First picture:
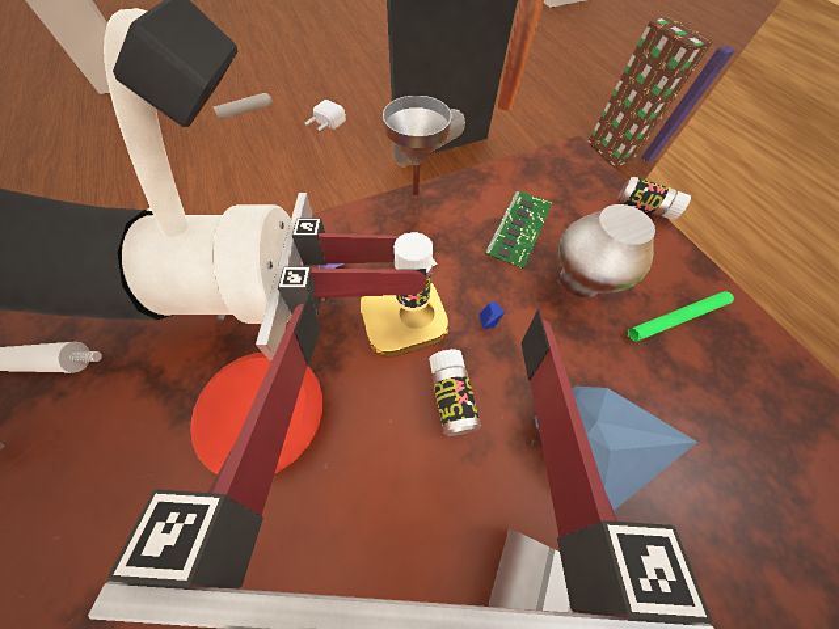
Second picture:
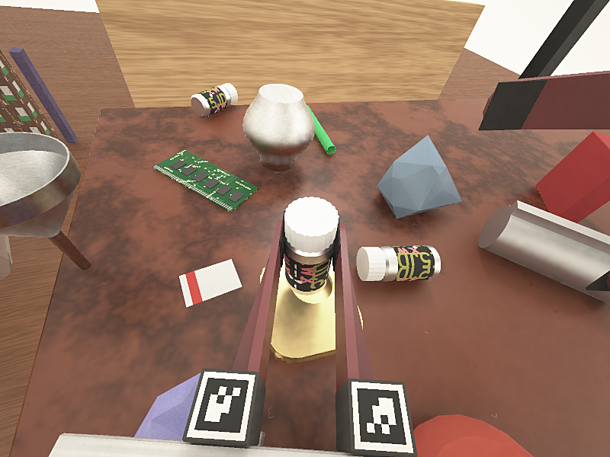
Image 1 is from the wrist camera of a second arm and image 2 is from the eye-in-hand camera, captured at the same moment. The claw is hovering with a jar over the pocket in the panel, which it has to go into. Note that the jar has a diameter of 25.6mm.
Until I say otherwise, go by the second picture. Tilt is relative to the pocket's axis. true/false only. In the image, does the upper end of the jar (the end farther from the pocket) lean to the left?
true

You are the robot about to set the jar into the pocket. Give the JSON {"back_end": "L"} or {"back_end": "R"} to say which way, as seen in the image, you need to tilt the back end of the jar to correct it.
{"back_end": "R"}

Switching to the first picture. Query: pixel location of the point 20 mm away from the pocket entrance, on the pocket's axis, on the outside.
(417, 299)

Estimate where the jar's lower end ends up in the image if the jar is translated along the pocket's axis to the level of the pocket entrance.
(412, 306)

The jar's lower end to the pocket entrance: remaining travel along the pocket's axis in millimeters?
12.4 mm

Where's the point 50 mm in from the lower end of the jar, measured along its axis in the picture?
(413, 252)

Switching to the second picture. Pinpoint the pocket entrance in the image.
(312, 283)

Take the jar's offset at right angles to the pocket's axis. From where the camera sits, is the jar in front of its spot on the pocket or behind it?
in front

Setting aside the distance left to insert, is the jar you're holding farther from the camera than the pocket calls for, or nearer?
Nearer

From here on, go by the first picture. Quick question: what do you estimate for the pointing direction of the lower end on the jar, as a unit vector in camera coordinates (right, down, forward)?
[-0.01, 0.54, 0.84]

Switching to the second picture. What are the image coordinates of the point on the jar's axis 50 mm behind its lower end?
(311, 223)

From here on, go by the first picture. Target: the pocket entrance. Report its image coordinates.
(416, 312)

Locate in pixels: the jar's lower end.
(412, 298)

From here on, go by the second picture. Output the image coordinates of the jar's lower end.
(306, 277)

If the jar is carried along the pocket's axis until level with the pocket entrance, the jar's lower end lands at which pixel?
(303, 286)

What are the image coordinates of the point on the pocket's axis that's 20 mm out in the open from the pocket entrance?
(317, 267)

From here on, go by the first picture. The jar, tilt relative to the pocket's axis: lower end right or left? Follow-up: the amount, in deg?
0 deg

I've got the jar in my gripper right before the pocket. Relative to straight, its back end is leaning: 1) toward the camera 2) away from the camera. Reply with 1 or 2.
2

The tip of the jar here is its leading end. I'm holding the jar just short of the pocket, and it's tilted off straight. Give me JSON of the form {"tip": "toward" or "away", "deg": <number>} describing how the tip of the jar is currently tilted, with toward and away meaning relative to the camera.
{"tip": "toward", "deg": 5}
